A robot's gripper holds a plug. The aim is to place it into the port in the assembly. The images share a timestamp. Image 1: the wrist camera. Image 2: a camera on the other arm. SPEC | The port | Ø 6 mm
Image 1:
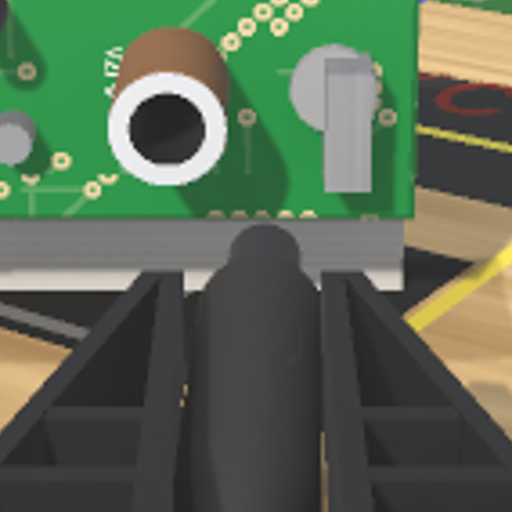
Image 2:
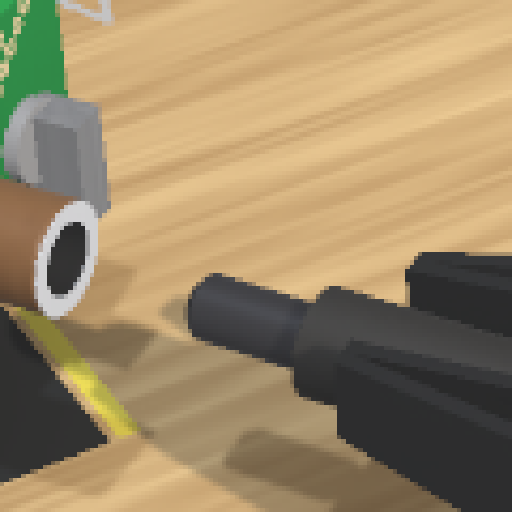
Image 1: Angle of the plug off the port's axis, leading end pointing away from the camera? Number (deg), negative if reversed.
0.0
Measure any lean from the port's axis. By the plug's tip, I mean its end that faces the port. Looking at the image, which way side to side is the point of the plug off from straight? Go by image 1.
Right
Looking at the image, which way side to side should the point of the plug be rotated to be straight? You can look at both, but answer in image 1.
Left
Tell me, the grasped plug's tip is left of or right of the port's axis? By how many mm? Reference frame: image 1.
Right, 7.9 mm
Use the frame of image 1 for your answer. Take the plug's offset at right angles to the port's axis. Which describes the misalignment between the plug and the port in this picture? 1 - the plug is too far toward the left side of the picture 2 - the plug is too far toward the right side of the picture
2
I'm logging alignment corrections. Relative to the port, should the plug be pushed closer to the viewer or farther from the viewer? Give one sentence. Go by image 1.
It should be pushed closer to the viewer.
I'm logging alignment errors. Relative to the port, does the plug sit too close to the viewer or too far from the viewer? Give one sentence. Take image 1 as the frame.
It sits too far from the viewer.
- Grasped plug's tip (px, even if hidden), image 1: [265, 253]
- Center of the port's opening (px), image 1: [167, 129]
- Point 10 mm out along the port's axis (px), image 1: [162, 176]
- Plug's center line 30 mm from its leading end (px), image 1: [250, 443]
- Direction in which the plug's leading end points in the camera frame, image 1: [0.04, -0.31, 0.95]
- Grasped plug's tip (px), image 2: [198, 303]
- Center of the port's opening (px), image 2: [67, 259]
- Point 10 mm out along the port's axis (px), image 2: [181, 291]
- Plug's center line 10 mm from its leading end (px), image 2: [308, 338]
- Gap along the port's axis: 6.7 mm
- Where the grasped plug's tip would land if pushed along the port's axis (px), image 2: [125, 282]
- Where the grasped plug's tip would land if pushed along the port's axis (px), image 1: [264, 219]
